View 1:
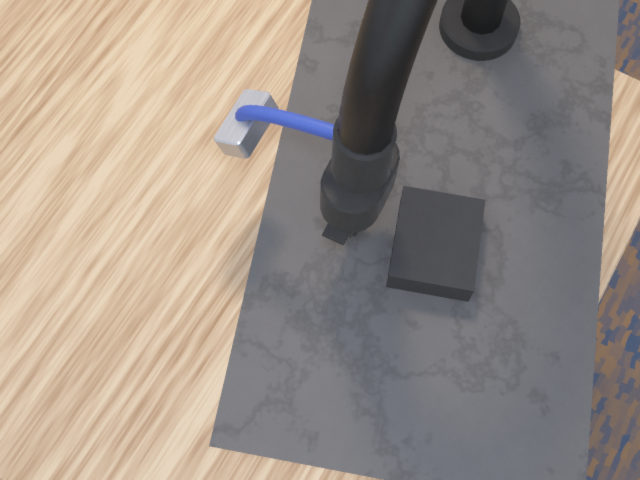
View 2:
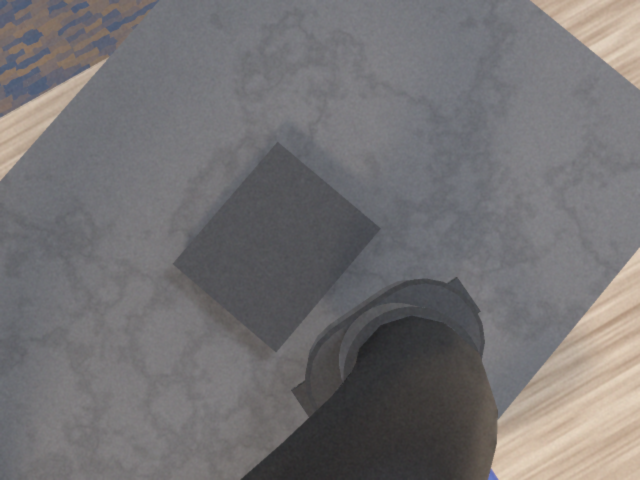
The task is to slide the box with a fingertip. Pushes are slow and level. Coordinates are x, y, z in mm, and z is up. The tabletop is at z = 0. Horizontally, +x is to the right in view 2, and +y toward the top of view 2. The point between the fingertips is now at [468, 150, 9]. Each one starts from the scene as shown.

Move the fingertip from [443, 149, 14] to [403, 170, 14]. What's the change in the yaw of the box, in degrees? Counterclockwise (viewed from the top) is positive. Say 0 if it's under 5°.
-19

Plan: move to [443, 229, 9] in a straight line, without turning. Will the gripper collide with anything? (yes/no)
yes
